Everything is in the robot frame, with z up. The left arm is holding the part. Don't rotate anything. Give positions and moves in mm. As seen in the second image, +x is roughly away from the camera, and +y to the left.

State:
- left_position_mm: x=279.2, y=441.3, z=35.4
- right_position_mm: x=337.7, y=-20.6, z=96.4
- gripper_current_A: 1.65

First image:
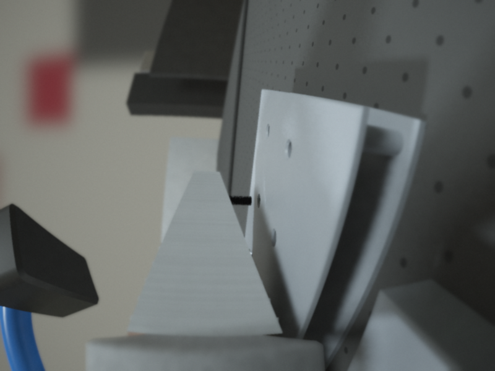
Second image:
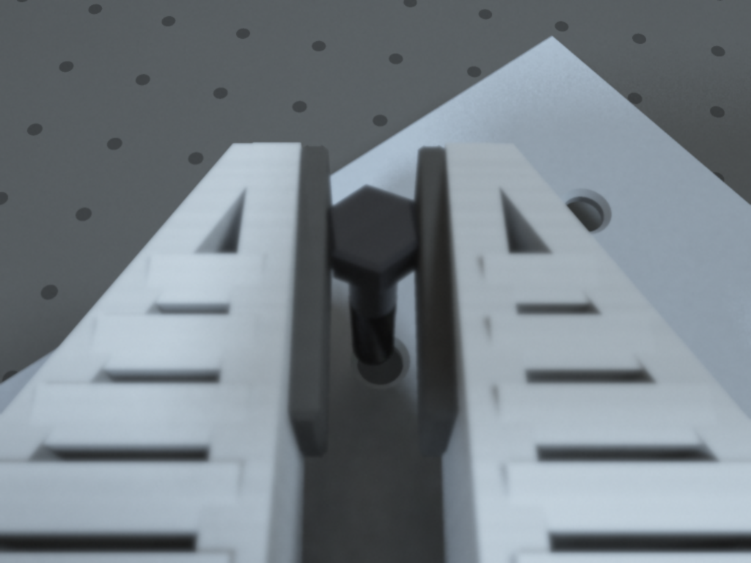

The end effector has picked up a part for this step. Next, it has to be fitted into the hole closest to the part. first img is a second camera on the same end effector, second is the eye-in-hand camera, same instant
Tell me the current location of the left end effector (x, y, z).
x=279.2, y=441.3, z=35.4
